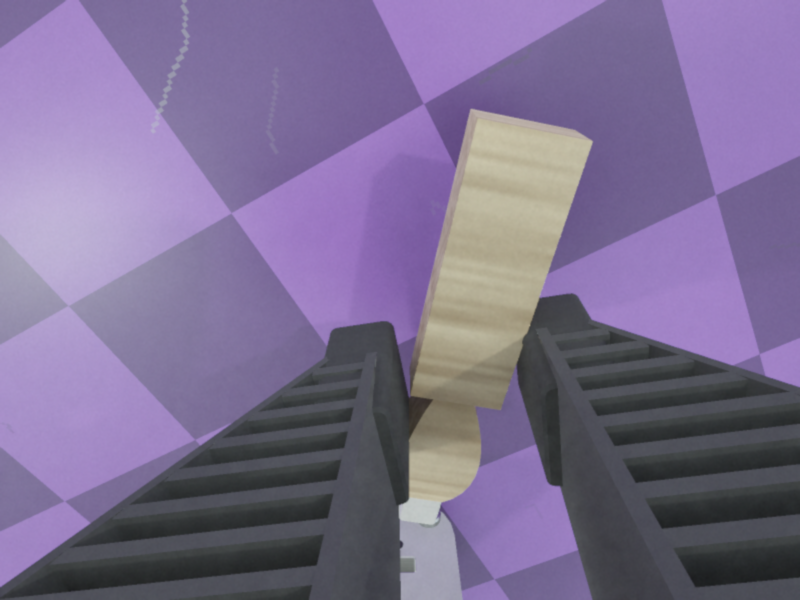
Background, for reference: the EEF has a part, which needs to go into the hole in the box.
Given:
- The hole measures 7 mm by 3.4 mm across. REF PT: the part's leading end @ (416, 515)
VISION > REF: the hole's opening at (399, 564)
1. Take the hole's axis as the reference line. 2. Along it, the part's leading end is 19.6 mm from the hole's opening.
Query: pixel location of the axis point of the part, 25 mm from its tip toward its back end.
(446, 411)

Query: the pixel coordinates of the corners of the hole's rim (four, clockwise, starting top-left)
(382, 557), (415, 557), (416, 571), (382, 572)

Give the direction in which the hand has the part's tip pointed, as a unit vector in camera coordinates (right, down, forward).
[-0.19, 0.88, 0.45]

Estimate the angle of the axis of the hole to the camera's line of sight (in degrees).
36

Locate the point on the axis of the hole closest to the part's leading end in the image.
(399, 497)

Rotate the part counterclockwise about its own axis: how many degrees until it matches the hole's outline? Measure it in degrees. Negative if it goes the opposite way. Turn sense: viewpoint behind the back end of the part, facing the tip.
2

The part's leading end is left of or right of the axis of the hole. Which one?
Right

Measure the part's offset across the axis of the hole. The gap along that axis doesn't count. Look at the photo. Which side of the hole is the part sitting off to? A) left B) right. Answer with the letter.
B

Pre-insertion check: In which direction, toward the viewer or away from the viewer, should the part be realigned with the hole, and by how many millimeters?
Away from the viewer, 4 mm

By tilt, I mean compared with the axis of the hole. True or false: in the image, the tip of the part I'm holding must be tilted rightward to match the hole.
True

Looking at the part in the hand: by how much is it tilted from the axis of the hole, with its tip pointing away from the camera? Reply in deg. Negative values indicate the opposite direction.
-1

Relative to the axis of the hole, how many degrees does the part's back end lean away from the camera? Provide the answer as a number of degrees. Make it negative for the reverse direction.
1
